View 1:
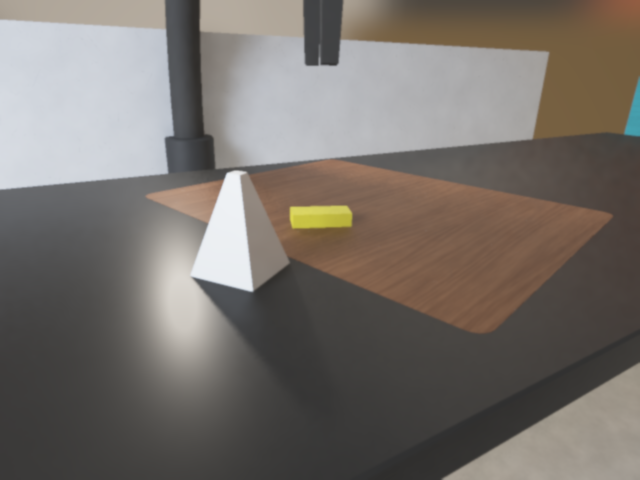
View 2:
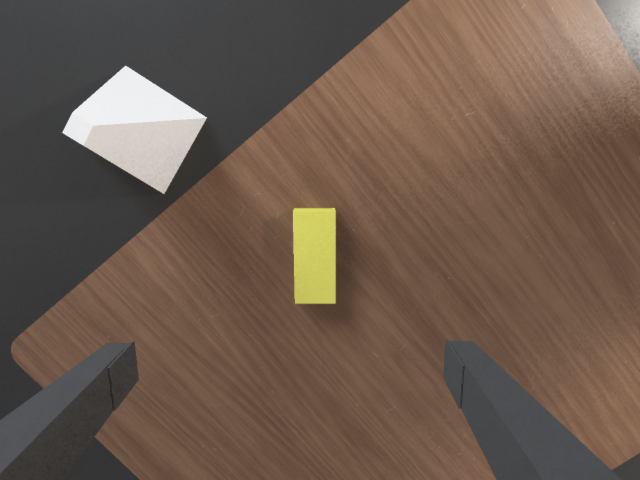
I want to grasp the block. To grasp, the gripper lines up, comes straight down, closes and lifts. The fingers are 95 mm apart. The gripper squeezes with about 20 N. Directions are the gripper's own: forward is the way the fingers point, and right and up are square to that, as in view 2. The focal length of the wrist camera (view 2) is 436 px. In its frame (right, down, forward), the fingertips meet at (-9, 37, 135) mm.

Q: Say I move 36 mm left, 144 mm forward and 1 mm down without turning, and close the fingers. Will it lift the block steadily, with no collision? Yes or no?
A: No

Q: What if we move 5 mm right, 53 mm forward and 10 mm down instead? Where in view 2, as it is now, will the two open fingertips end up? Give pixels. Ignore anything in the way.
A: (201, 319) and (420, 318)

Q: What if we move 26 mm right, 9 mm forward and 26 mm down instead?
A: (232, 415) and (510, 414)

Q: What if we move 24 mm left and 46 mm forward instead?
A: (124, 305) and (354, 303)
